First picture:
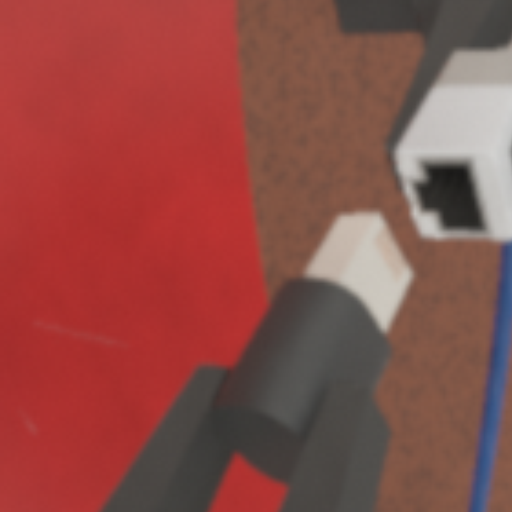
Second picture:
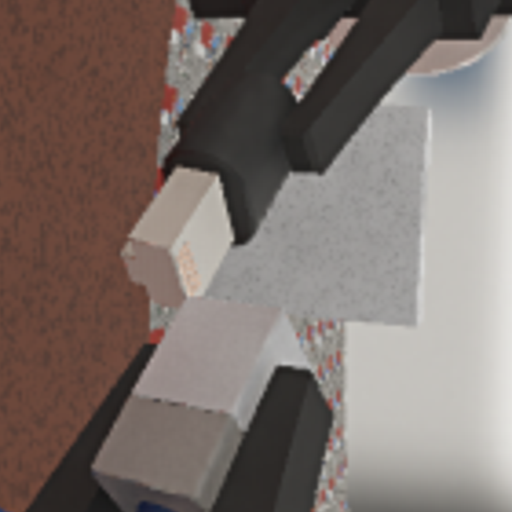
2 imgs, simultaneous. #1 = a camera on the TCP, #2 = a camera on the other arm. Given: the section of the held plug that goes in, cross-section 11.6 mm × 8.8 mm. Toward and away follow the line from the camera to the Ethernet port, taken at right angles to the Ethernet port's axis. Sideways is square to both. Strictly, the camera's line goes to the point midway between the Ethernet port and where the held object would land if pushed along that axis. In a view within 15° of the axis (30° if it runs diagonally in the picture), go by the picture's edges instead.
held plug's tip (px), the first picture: (376, 244)
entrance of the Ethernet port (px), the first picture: (454, 197)
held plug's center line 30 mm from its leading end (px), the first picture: (291, 410)
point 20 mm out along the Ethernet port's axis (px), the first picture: (408, 303)
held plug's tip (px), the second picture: (160, 277)
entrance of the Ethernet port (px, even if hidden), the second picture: (254, 343)
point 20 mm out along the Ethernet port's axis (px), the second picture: (310, 236)
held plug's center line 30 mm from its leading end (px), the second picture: (247, 139)
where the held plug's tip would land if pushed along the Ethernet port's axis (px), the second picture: (151, 291)
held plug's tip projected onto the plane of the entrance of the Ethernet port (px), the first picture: (382, 233)
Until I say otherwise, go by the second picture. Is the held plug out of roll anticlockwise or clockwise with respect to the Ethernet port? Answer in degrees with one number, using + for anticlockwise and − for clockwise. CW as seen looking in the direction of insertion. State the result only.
9
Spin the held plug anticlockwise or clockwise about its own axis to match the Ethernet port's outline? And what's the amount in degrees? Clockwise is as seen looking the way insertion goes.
clockwise, 9°
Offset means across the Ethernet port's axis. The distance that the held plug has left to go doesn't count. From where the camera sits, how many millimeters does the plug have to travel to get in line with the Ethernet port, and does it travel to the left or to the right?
14.4 mm, to the right
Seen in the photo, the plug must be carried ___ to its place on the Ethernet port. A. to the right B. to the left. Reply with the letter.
A
